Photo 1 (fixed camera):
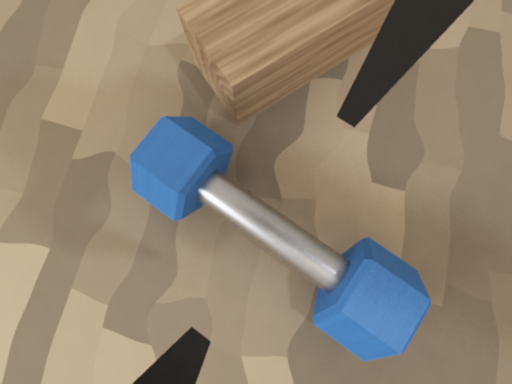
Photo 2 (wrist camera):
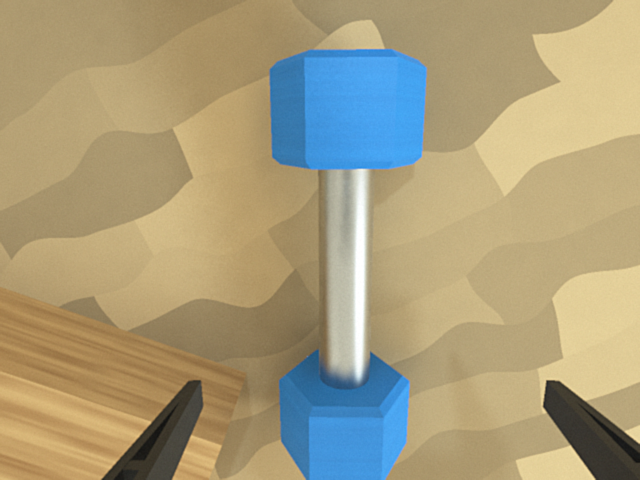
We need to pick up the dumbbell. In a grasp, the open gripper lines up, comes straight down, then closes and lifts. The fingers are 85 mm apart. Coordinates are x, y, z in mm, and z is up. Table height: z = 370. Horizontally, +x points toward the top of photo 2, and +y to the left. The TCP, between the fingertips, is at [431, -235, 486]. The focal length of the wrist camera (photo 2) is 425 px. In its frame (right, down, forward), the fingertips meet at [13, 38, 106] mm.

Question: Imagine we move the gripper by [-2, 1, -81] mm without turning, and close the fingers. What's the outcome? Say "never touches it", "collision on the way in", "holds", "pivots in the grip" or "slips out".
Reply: slips out

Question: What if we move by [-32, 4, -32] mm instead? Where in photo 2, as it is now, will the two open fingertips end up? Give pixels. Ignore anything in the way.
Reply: [223, 419] and [472, 420]

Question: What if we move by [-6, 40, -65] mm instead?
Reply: [151, 308] and [362, 307]

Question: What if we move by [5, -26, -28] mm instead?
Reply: [309, 327] and [588, 326]

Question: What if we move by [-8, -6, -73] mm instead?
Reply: [267, 306] and [470, 305]

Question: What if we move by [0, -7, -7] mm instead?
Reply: [237, 378] and [560, 378]

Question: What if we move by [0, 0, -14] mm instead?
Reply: [217, 363] and [519, 362]

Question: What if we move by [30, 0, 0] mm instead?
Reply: [193, 282] and [561, 280]
